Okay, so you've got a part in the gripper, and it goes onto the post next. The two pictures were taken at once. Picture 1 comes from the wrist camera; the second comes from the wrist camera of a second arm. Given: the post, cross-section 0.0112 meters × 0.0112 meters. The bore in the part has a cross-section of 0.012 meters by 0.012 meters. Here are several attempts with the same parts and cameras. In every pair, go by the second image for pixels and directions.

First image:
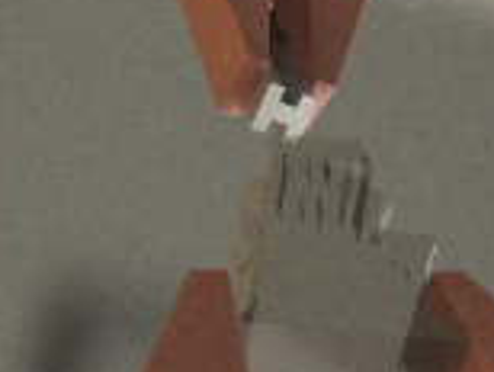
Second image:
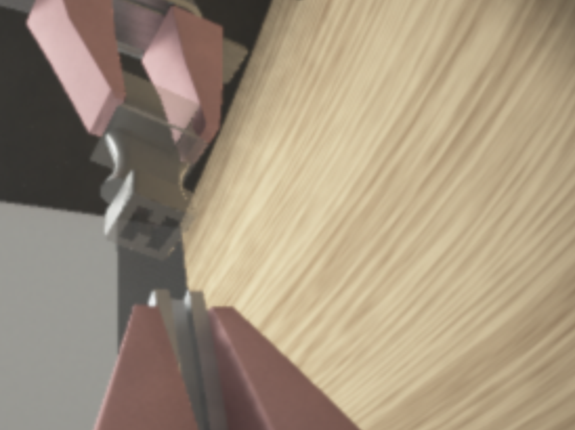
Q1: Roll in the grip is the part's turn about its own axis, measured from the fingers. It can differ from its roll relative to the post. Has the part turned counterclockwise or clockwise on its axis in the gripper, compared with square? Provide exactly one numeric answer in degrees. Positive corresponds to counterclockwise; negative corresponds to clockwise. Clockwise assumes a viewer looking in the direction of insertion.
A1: 0
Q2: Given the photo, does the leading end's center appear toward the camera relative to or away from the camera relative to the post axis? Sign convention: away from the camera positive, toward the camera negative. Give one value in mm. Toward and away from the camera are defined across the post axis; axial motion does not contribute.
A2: 2
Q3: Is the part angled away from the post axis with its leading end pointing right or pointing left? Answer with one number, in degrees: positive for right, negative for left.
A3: -6
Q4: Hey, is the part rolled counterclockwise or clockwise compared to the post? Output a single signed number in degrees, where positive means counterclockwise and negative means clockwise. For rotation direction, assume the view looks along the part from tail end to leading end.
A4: 17
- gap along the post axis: 25 mm

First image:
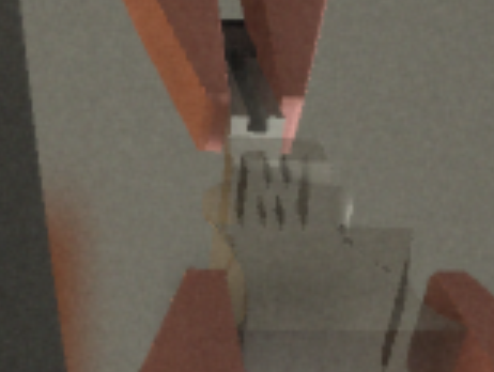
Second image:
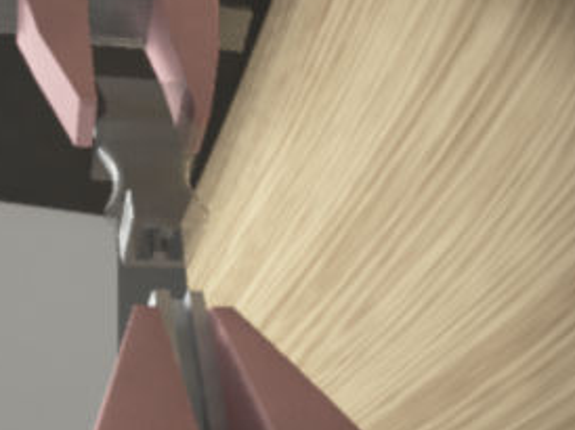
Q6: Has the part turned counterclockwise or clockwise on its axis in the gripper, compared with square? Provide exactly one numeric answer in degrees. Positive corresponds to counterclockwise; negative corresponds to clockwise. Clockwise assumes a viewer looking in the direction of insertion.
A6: 0
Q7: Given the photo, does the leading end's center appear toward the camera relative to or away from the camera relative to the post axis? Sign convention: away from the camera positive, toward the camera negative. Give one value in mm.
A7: 0
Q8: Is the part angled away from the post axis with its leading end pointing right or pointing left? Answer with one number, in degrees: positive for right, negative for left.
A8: 0
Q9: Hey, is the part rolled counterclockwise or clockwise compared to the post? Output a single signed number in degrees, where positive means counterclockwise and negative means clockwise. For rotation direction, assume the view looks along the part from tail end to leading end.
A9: 0
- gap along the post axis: 18 mm

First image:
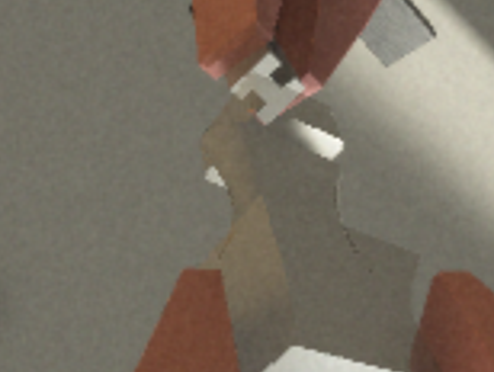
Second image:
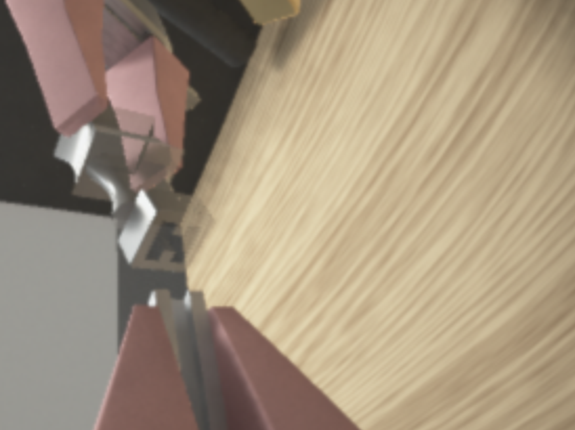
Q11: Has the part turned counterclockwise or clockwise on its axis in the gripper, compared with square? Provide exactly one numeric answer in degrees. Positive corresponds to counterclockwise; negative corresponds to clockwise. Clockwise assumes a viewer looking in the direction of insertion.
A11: -25
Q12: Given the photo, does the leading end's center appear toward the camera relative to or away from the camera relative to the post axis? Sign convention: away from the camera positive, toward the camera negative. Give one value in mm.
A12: 3
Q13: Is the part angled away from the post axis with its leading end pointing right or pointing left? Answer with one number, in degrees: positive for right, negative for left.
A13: 15
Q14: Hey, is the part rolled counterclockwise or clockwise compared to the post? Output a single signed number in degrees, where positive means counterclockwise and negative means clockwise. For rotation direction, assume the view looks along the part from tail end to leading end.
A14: 16
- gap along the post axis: 20 mm
